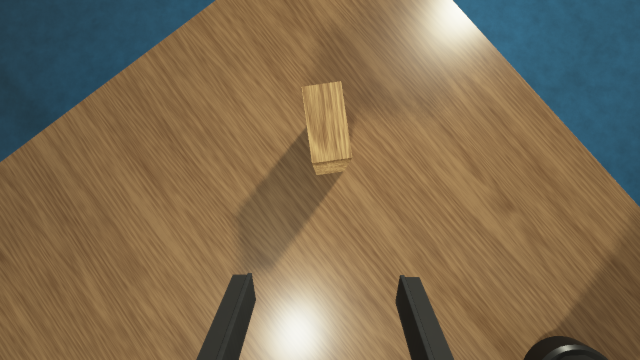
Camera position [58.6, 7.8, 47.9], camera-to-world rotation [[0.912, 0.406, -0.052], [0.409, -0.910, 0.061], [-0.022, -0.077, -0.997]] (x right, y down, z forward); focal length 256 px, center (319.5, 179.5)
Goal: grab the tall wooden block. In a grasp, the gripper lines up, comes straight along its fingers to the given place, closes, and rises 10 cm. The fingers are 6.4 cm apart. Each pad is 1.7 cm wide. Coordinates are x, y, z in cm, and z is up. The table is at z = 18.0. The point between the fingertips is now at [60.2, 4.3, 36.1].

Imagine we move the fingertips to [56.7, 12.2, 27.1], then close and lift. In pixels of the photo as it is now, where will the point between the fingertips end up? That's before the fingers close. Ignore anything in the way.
[326, 141]

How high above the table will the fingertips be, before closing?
9.1 cm

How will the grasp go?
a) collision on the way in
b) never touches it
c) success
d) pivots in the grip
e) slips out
c
